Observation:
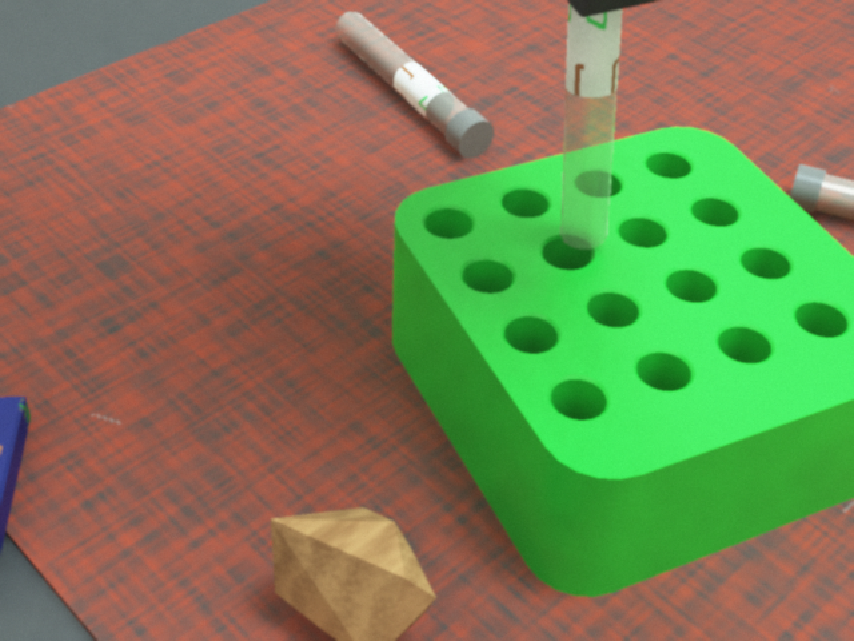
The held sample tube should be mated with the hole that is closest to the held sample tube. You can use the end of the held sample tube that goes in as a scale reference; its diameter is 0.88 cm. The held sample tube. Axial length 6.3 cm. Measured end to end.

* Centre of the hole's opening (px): [567, 252]
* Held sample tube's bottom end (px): [583, 237]
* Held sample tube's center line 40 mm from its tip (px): [593, 38]
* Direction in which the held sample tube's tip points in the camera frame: [0.03, 0.80, 0.60]
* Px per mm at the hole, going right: 5.3
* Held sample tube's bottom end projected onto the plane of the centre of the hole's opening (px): [582, 246]

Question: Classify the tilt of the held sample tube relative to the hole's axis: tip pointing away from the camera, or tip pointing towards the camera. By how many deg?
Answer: Towards, 6 degrees

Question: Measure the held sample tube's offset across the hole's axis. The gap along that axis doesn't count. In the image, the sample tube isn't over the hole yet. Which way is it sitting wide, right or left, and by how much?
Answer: Right, 3 mm

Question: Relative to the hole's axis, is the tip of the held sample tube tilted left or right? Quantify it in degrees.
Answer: Right, 5 degrees

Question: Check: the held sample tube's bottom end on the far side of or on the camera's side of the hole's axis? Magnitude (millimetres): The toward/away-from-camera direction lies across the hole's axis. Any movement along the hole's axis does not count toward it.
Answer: Far side, 2 mm

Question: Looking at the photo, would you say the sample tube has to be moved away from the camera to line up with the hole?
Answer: No
